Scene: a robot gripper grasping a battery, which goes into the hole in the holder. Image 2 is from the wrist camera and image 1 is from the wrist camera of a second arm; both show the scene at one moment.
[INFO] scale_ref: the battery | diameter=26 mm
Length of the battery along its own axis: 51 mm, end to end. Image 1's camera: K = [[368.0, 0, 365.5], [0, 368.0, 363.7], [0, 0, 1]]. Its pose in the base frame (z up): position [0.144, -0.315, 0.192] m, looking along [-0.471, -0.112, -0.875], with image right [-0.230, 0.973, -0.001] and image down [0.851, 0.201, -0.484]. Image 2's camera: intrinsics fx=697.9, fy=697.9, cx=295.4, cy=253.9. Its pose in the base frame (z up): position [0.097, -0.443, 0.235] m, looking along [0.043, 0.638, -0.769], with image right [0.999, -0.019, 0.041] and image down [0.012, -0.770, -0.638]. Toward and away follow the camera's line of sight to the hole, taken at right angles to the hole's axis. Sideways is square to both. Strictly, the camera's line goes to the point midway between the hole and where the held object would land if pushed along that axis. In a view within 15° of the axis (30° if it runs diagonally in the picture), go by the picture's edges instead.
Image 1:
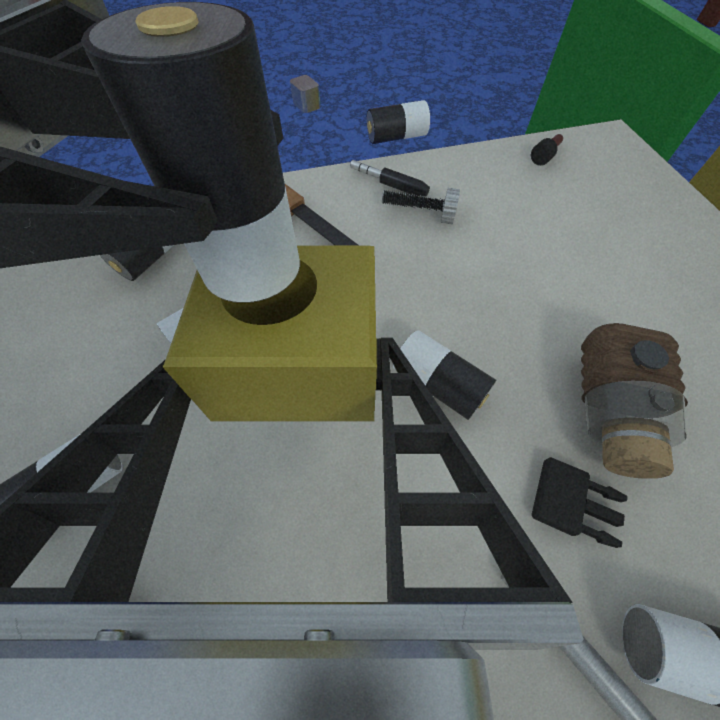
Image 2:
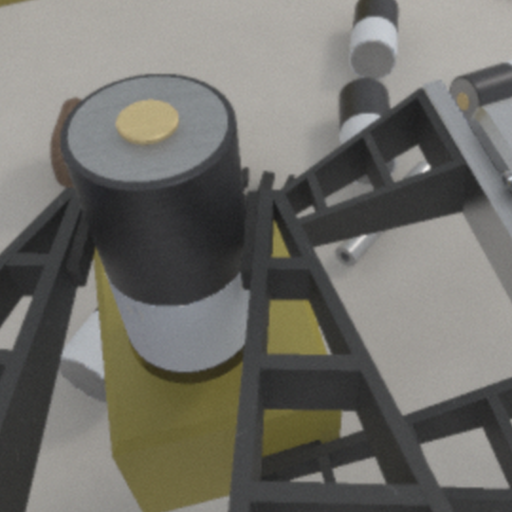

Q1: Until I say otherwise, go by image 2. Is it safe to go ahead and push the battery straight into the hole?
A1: No. Move the battery 3 mm away from the viewer. Then push it straight in.
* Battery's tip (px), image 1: (251, 266)
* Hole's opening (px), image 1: (269, 287)
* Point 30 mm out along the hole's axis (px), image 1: (239, 191)
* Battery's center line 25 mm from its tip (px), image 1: (221, 179)
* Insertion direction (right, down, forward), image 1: [0.00, 0.53, 0.85]
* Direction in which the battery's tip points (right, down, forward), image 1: [0.00, 0.53, 0.85]
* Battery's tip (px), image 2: (191, 316)
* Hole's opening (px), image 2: (193, 326)
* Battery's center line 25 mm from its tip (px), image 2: (173, 235)
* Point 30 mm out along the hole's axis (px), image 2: (172, 235)
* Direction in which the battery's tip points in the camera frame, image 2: [0.01, 0.63, 0.78]
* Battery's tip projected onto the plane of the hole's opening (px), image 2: (196, 337)
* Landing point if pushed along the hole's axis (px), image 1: (259, 287)
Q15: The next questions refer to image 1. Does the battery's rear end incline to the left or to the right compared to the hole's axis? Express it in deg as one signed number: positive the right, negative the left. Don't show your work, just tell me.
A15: 0
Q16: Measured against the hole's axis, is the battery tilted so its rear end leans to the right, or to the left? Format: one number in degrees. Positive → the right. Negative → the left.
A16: 0
